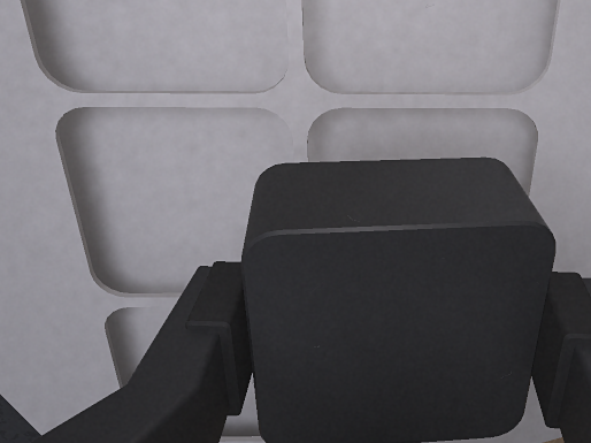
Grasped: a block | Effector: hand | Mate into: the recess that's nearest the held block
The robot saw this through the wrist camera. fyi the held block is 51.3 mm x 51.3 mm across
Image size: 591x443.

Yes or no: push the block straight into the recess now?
No. Swing the block's rear end 4° to the left, pivoting on its leading end. Shift the block 9.9 mm to the right and 3.2 mm further from the camera. Then slide it straight in.

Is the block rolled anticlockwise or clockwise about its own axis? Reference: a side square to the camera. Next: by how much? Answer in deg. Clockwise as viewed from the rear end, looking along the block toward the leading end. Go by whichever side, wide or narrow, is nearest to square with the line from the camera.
9° clockwise

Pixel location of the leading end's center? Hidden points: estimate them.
(383, 266)

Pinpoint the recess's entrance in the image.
(419, 209)

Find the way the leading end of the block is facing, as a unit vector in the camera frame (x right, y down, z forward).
[-0.09, -0.45, 0.89]

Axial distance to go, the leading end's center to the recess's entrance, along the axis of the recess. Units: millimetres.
25.4 mm

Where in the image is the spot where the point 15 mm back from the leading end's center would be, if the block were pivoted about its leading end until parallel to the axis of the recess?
(387, 315)

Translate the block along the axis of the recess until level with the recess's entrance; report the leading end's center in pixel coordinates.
(378, 204)
